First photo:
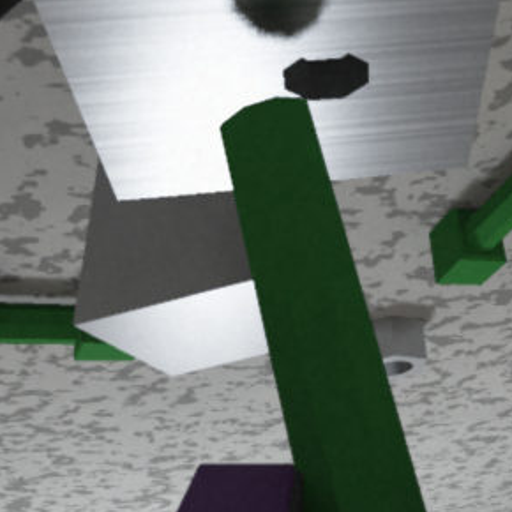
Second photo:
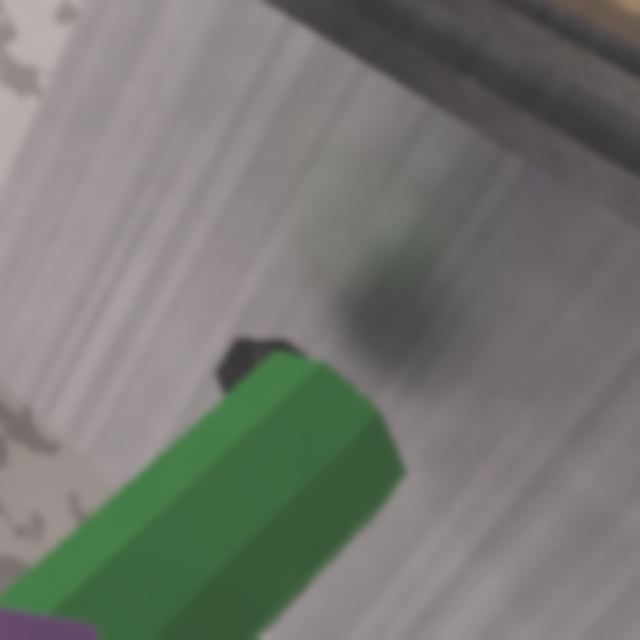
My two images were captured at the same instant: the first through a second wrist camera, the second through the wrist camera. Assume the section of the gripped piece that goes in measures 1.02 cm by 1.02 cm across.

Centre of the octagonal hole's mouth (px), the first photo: (326, 76)
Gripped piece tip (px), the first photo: (264, 115)
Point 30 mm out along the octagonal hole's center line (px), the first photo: (341, 337)
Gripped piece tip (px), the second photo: (335, 420)
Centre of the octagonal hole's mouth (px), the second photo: (286, 403)
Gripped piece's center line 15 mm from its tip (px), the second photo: (202, 548)
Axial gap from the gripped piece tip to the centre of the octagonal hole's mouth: 6.5 mm
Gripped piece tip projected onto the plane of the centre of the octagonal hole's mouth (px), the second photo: (364, 371)
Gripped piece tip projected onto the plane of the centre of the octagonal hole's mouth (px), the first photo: (264, 67)

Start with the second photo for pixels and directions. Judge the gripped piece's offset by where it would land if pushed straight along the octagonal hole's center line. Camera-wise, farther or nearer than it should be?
Nearer

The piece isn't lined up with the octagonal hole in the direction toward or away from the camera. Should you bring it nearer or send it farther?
Farther

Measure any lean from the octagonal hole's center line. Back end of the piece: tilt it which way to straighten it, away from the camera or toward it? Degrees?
Toward the camera, 13°

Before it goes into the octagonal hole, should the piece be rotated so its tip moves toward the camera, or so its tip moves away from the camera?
It should be rotated so its tip moves away from the camera.

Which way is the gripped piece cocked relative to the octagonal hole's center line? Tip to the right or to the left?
Right

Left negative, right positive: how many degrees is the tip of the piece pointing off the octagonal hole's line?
10°
